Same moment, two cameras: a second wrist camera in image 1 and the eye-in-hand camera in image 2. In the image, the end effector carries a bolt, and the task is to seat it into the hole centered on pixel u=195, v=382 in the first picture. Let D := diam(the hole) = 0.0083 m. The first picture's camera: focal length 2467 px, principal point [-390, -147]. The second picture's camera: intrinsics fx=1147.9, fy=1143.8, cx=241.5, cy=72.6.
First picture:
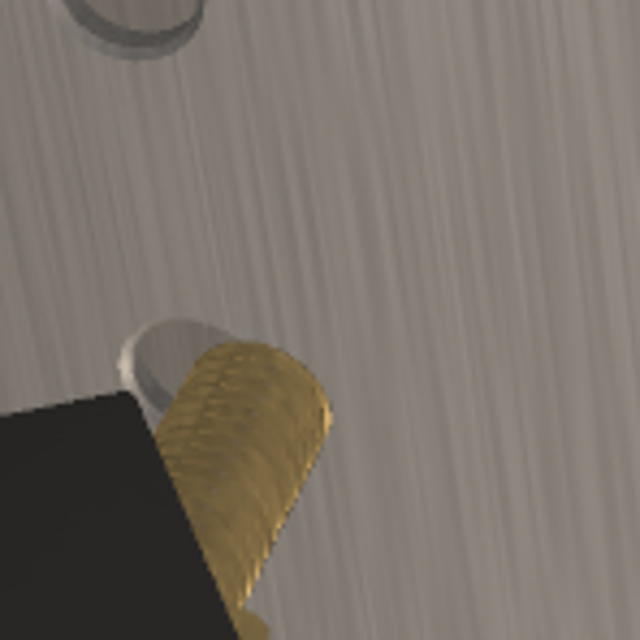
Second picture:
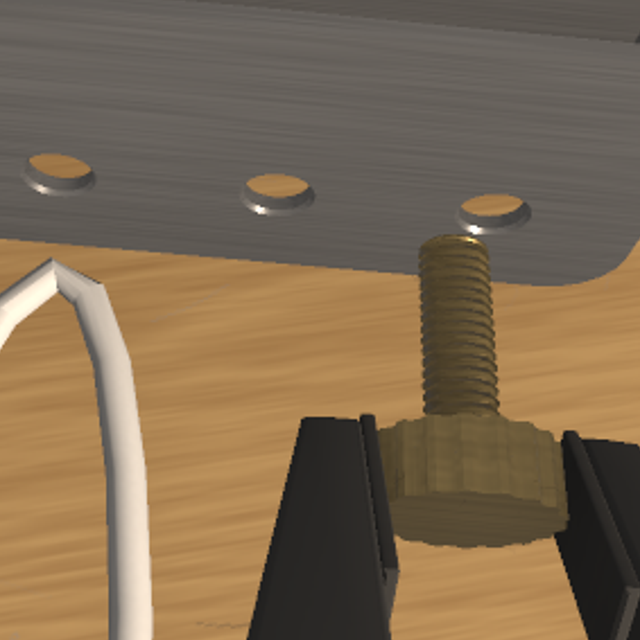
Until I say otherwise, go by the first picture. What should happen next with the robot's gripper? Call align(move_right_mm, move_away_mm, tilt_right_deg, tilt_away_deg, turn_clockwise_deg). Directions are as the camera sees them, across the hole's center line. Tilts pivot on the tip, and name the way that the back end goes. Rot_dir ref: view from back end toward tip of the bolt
align(-3.6, 10.4, 2, 0, 0)
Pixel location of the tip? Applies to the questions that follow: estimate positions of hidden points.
[261, 397]
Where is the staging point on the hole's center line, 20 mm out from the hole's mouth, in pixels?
[84, 601]
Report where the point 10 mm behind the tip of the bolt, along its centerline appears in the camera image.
[200, 511]
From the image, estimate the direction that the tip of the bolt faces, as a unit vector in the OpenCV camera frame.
[0.51, -0.42, 0.75]
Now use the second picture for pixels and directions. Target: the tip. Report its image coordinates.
[453, 249]
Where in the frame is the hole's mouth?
[493, 215]
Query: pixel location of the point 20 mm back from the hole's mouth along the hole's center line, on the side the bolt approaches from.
[508, 365]
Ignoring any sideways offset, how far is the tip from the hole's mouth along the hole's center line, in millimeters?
10 mm
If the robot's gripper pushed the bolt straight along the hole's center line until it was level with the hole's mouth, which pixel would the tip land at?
[447, 173]
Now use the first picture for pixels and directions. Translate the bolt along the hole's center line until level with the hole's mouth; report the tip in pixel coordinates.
[312, 289]
